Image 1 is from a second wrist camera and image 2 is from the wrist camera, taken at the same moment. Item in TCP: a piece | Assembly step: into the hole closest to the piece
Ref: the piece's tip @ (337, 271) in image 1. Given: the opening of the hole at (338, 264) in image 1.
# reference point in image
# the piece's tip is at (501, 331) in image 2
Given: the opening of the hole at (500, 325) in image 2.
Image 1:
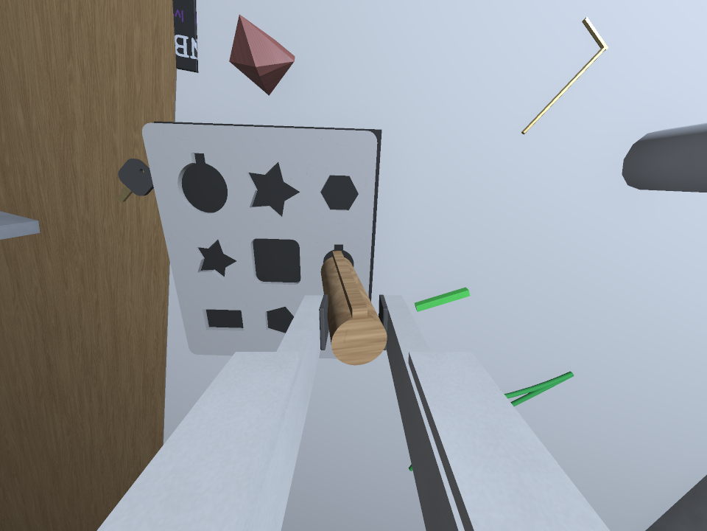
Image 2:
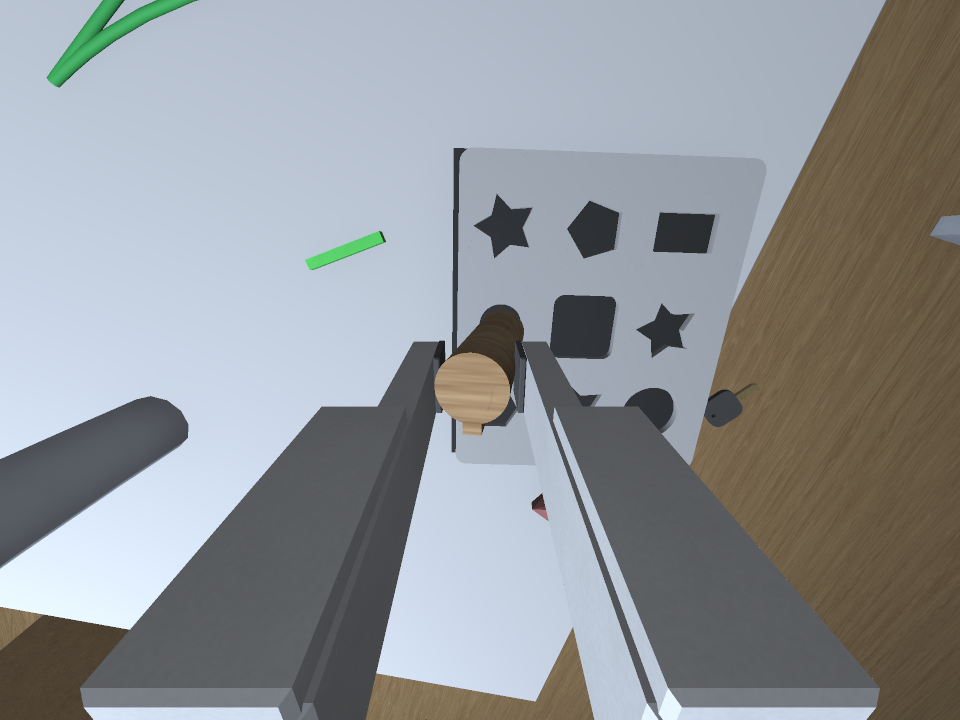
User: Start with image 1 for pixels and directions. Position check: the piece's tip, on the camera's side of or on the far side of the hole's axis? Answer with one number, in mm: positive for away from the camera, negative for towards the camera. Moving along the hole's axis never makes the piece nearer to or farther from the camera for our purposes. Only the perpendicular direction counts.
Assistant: -0.1
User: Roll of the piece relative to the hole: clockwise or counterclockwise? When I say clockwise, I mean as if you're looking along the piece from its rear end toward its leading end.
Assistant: Counterclockwise
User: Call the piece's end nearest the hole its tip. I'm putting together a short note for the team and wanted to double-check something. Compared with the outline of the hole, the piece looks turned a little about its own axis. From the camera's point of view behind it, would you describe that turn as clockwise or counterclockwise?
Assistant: Counterclockwise
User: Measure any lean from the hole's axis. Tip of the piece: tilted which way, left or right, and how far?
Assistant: 10° to the left
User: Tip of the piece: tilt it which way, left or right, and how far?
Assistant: 10° to the right
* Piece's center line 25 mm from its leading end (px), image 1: (341, 283)
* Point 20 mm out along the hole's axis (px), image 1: (336, 272)
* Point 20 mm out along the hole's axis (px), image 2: (502, 332)
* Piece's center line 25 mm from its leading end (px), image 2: (496, 341)
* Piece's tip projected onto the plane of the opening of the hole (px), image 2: (500, 325)
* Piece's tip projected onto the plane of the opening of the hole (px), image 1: (338, 264)
